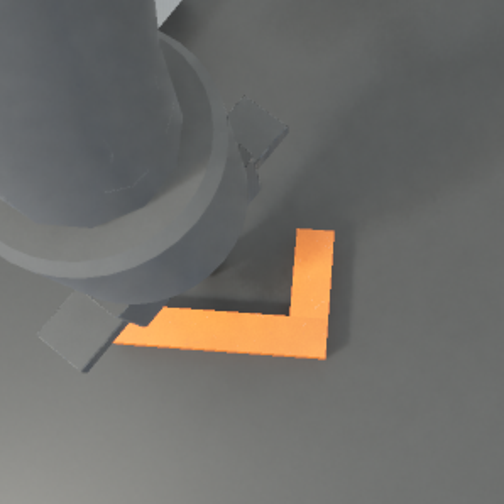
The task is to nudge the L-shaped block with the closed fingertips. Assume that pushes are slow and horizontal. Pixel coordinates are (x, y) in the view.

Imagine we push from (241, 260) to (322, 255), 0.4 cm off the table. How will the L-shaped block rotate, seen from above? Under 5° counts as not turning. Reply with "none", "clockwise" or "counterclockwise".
clockwise
